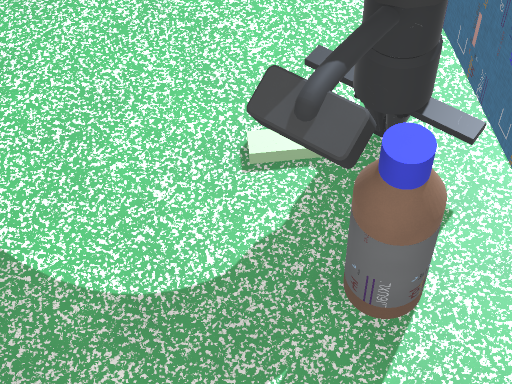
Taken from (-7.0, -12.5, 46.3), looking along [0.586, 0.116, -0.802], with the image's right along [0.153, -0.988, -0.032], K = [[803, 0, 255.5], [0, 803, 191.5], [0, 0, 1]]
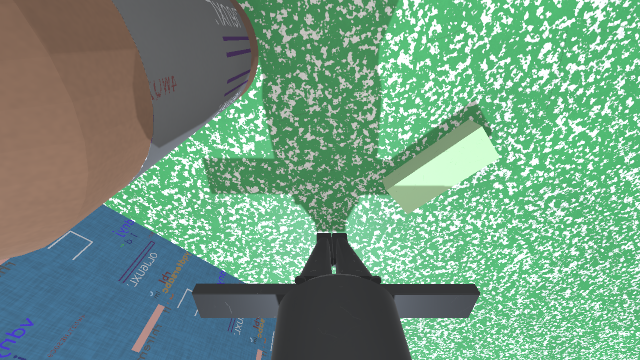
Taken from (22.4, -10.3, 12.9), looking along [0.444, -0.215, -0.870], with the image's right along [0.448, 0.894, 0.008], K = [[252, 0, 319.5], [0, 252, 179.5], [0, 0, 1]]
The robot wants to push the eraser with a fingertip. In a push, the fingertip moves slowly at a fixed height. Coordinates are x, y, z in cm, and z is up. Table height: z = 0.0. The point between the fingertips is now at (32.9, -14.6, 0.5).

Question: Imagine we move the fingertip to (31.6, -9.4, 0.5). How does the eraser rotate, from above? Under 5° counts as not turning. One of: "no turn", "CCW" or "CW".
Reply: no turn

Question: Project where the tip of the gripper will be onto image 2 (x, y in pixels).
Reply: (402, 190)

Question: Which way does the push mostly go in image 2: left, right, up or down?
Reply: right

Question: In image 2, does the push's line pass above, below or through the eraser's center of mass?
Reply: Through it

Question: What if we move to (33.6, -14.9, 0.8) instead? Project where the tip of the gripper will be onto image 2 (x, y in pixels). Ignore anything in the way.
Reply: (333, 248)
